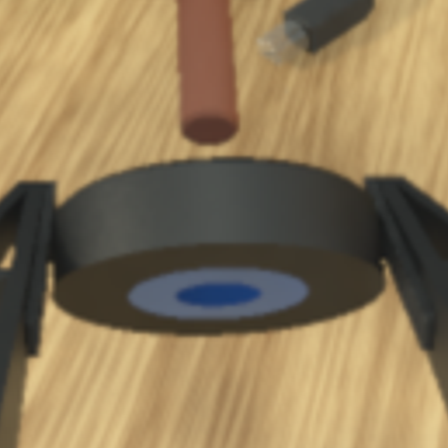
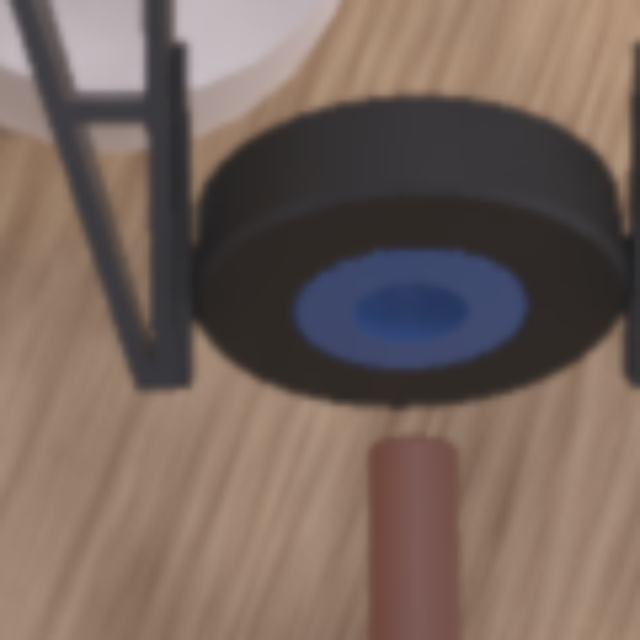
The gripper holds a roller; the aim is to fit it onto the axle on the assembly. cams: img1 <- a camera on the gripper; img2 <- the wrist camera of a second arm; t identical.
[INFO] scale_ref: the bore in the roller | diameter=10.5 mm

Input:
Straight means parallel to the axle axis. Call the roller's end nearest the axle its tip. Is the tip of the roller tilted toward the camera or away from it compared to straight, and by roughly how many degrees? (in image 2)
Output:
Toward the camera, 13°

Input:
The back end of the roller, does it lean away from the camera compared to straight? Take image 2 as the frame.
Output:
Yes

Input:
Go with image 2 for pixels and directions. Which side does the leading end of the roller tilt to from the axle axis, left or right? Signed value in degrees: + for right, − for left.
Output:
+2

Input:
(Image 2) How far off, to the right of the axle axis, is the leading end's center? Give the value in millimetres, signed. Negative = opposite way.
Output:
0
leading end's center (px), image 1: [214, 214]
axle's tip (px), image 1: [209, 131]
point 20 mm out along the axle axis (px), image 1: [216, 269]
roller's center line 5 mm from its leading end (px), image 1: [216, 254]
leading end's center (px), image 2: [411, 313]
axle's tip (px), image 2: [413, 444]
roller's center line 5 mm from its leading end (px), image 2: [408, 266]
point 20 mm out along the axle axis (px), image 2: [411, 233]
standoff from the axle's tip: 12 mm
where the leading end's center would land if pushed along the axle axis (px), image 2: [412, 445]
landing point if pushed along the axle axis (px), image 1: [210, 132]
